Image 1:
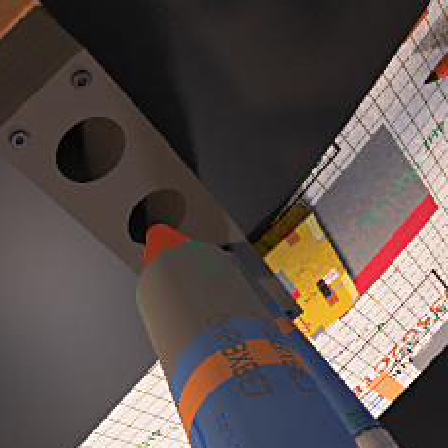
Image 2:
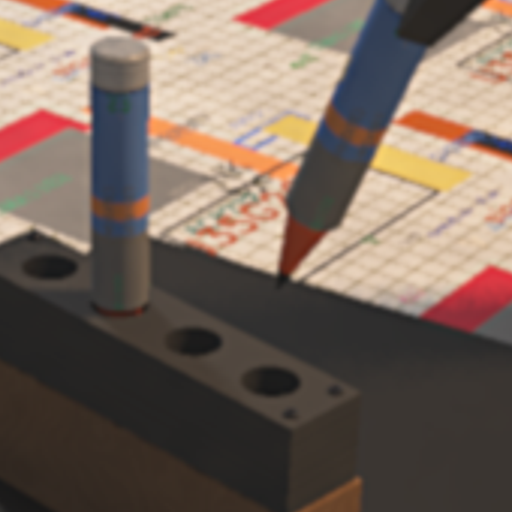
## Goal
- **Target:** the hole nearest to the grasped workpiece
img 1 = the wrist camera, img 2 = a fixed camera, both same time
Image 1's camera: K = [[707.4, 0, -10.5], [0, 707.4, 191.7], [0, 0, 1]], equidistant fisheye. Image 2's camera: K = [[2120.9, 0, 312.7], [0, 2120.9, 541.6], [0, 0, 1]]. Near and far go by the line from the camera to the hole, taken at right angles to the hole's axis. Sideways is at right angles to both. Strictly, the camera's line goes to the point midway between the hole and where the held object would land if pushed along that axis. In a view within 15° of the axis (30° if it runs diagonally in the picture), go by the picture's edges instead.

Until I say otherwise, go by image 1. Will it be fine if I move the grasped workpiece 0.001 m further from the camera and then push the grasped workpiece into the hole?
No. Swing the grasped workpiece's back end 5° to the right and 21° further from the camera, pivoting on its leading end. Then make that move, and guide it straight in.
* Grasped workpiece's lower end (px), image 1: [151, 222]
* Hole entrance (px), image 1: [91, 150]
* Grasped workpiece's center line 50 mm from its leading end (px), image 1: [221, 353]
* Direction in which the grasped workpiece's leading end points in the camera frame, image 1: [0.00, -0.34, 0.94]
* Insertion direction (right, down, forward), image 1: [-0.29, -0.52, 0.80]
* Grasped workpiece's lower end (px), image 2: [277, 286]
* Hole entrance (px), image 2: [270, 381]
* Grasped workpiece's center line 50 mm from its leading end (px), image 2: [339, 155]
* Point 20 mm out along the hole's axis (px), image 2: [273, 322]
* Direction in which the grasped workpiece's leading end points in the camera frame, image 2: [-0.35, 0.64, 0.69]
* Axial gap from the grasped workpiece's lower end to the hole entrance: 0.032 m
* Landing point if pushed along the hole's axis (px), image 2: [272, 382]
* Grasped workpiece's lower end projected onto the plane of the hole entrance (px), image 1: [89, 148]
